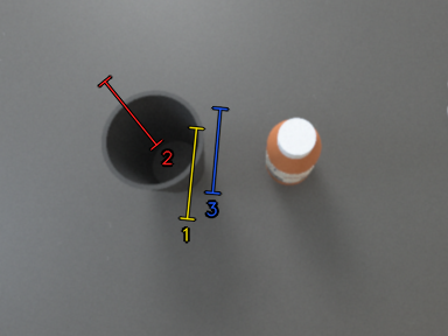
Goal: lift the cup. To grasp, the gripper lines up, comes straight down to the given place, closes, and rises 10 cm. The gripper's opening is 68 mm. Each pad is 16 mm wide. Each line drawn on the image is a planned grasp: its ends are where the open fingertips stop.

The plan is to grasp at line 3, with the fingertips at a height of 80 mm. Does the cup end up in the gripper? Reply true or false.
false
